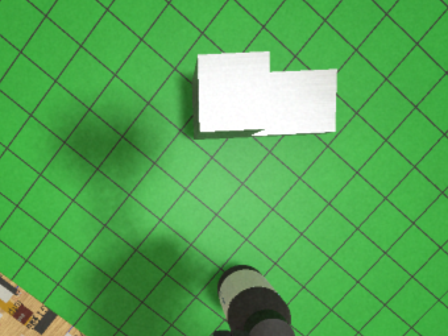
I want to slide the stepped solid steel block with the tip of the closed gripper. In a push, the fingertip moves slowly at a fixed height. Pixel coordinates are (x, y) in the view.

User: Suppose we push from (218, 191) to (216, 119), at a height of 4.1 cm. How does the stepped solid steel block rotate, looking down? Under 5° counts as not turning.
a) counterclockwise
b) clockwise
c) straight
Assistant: b
